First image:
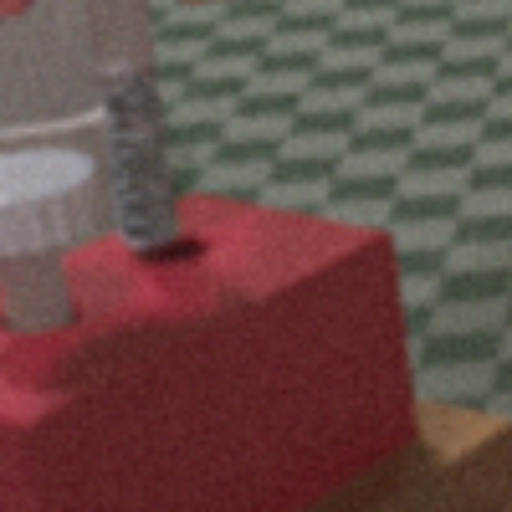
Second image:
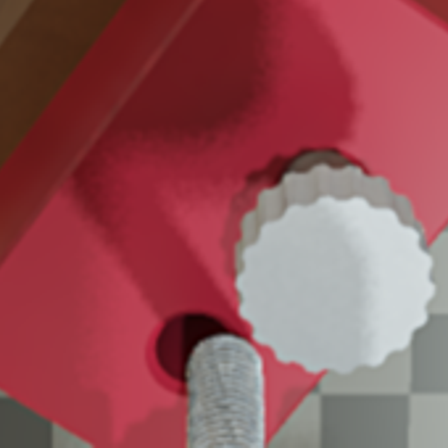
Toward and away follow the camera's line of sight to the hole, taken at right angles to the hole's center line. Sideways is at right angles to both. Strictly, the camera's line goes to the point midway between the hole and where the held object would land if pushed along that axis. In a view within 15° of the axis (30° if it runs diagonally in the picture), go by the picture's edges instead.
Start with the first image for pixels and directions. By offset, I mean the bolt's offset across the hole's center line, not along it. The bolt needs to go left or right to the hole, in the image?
Right

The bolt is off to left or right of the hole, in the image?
Left
